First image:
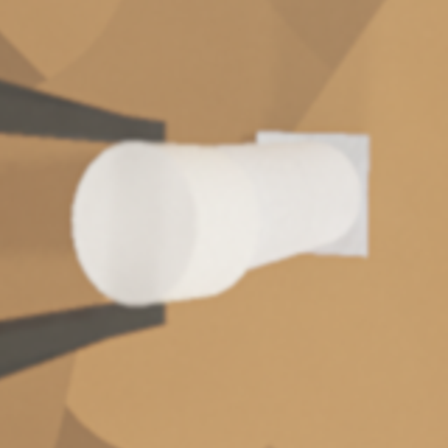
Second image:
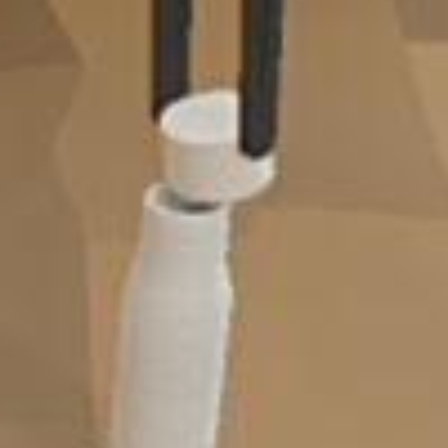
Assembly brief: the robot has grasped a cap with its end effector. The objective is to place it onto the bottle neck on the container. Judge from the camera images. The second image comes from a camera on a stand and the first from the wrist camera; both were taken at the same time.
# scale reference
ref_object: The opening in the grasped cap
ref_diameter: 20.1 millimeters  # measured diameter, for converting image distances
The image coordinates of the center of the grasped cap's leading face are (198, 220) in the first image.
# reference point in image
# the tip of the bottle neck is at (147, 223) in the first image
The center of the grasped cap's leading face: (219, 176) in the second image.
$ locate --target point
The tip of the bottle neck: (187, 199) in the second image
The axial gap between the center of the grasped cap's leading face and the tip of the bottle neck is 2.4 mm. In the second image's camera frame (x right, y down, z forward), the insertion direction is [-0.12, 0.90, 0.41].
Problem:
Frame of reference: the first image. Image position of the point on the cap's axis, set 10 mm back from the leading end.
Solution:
(155, 222)
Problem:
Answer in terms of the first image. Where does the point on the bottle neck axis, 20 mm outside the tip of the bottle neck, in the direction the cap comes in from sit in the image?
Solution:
(73, 236)
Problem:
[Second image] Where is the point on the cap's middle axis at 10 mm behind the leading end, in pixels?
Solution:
(216, 136)
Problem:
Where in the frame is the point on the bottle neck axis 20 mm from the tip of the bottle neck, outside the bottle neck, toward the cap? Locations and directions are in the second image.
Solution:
(196, 114)
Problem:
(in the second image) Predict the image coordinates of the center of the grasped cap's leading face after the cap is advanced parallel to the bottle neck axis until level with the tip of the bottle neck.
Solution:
(218, 186)
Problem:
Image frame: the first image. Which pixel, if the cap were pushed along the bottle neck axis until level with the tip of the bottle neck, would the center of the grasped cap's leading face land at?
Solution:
(206, 219)
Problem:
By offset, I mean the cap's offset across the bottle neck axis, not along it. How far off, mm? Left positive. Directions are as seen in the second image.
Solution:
-6.5 mm
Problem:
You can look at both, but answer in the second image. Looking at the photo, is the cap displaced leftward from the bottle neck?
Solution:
No
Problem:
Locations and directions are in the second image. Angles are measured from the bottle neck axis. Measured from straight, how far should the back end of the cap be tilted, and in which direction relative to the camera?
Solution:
6°, away from the camera
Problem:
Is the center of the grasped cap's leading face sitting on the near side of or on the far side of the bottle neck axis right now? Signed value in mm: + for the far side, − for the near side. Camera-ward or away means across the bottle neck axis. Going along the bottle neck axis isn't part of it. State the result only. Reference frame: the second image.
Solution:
8.2
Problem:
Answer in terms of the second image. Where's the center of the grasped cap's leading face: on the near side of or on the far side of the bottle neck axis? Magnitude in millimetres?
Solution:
8.2 mm to the far side
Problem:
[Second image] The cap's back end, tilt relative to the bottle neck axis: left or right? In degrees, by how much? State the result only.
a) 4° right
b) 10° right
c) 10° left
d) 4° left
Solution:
c
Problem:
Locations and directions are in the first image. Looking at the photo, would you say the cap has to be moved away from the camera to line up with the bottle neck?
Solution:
Yes
